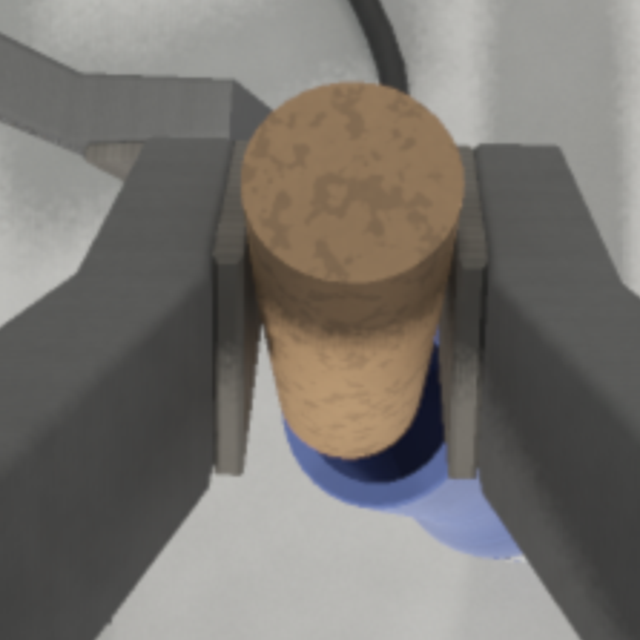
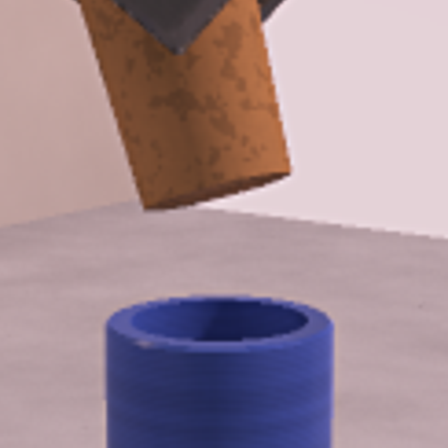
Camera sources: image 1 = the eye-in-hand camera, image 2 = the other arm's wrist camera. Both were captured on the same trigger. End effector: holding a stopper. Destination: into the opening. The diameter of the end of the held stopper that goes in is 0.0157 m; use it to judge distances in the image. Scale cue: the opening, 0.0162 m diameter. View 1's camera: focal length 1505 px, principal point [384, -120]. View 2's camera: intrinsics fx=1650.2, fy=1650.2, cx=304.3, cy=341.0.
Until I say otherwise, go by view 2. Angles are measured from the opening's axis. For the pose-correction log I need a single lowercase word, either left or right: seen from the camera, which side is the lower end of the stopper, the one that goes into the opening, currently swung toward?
right

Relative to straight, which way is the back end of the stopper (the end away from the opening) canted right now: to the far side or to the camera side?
Far side

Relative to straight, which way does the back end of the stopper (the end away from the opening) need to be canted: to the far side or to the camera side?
Camera side

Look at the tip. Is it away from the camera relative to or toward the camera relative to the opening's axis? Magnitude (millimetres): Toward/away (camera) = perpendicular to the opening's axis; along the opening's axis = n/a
toward, 0.1 mm

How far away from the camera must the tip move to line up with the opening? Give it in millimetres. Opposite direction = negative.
+0.1
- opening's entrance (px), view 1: [378, 398]
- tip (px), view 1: [348, 385]
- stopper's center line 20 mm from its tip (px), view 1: [350, 297]
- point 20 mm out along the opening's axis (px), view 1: [327, 375]
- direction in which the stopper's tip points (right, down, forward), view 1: [-0.02, 0.63, 0.77]
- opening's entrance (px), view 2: [219, 319]
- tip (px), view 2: [218, 192]
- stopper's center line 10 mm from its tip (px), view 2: [190, 82]
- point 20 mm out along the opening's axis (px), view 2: [218, 97]
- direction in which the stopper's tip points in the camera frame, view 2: [0.25, 0.97, 0.01]
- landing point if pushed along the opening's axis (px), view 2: [218, 319]
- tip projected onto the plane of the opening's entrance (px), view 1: [376, 398]
